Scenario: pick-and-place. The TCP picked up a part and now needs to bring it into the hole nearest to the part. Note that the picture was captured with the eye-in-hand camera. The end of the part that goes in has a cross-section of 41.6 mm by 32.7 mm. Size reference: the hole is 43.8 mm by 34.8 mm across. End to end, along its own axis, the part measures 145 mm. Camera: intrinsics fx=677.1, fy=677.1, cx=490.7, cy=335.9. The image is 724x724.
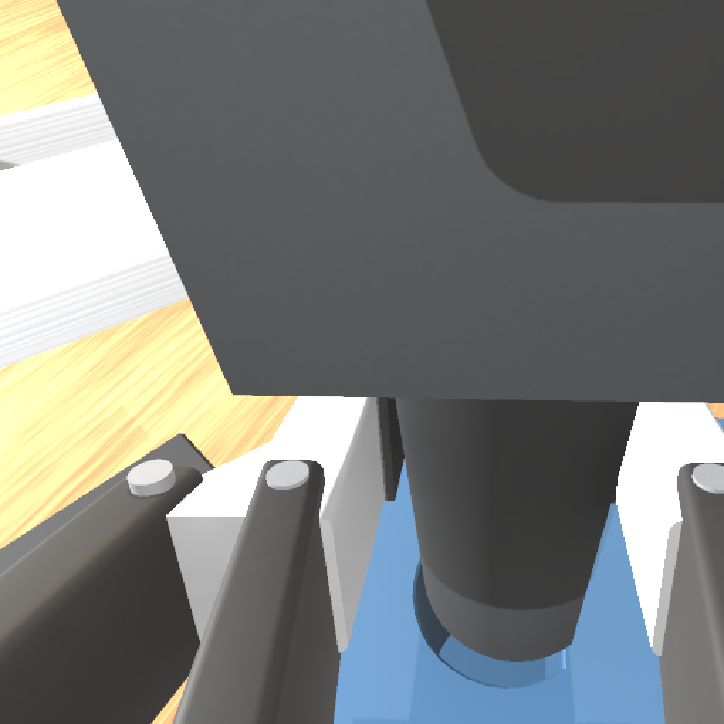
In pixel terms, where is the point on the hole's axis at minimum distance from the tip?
(507, 569)

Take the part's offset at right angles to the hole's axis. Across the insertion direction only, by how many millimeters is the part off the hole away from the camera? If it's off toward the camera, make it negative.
+1 mm

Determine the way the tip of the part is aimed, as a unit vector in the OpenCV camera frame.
[-0.01, 0.68, 0.74]

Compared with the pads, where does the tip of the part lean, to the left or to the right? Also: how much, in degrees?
left, 1°

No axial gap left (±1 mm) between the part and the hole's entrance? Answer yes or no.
no

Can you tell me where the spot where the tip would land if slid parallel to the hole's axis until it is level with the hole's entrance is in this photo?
(513, 584)

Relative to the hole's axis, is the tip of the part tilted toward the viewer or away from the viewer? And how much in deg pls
away, 2°

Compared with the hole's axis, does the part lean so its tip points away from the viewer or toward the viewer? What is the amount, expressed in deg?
away, 2°

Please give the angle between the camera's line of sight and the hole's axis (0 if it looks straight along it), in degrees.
24°

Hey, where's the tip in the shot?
(514, 567)

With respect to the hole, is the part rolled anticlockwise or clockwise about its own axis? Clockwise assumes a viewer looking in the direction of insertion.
anticlockwise

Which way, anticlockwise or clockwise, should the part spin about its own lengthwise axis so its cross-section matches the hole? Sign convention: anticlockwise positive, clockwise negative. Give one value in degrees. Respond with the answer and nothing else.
-2

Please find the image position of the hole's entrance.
(507, 586)

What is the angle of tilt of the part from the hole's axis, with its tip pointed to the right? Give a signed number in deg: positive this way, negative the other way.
-1

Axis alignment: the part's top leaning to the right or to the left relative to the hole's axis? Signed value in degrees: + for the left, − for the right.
-1
